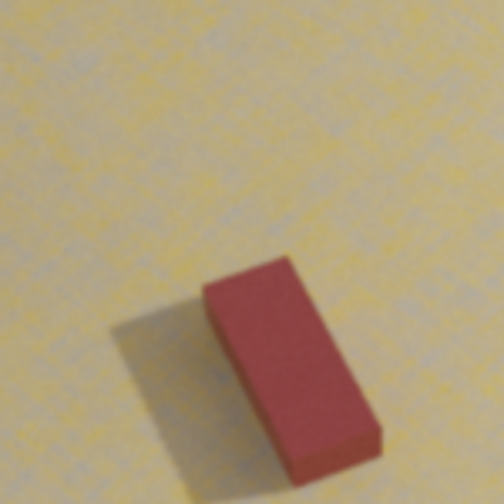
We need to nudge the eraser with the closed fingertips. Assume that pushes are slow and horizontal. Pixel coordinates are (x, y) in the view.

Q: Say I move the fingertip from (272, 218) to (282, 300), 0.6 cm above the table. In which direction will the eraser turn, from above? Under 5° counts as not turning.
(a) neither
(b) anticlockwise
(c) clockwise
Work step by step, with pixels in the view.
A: In the view, it goes mostly down.
The center of mass is at (291, 369).
The push's line passes through the center of mass.
Pushing down, through the center of mass, slides it with almost no turn.
Answer: a
